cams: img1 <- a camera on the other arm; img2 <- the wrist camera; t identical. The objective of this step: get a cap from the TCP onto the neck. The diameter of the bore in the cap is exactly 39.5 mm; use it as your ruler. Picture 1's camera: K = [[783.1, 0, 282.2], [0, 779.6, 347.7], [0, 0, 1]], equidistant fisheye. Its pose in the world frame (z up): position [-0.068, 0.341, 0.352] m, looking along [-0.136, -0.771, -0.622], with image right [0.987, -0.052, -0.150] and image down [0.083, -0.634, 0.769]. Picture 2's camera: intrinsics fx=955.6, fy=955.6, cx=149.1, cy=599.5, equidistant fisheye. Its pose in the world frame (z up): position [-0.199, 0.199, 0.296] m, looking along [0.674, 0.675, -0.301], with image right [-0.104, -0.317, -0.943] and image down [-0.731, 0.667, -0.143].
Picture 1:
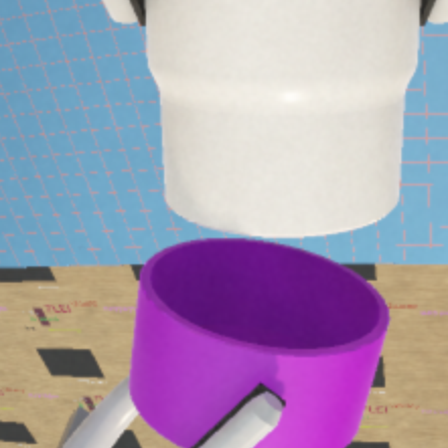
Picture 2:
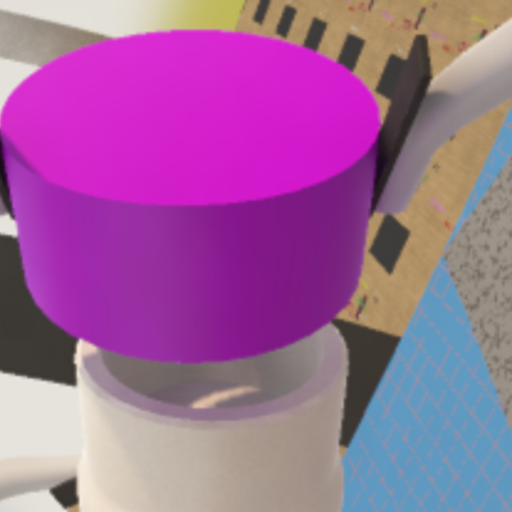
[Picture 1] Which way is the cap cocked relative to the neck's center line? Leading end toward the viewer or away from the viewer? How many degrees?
0 degrees
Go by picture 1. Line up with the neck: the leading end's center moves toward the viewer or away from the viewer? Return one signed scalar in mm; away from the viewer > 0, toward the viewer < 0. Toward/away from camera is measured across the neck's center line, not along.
2.4
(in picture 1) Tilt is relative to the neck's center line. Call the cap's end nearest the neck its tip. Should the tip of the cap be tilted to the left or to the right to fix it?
The tip should be tilted to the left.
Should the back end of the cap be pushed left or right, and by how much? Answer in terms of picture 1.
Right, 10°
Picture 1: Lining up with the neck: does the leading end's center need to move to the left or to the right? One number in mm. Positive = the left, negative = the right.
-2.6
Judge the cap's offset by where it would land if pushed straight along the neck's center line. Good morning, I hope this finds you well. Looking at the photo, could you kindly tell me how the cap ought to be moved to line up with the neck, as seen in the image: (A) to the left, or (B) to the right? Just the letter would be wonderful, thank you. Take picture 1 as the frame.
B
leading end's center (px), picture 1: [266, 288]
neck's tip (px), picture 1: [282, 195]
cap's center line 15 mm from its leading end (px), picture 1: [252, 362]
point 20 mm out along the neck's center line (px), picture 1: [281, 303]
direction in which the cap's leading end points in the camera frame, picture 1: [0.18, -0.85, -0.49]
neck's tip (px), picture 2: [212, 343]
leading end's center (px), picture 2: [192, 250]
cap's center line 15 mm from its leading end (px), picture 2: [190, 151]
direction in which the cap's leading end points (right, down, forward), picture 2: [0.05, 0.53, 0.84]
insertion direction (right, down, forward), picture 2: [0.03, 0.67, 0.74]
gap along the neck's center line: 15.7 mm
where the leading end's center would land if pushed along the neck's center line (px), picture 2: [193, 352]
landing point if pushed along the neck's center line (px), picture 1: [266, 200]
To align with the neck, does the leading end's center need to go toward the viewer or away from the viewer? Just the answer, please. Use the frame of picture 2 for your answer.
away
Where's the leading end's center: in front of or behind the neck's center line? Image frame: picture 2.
in front
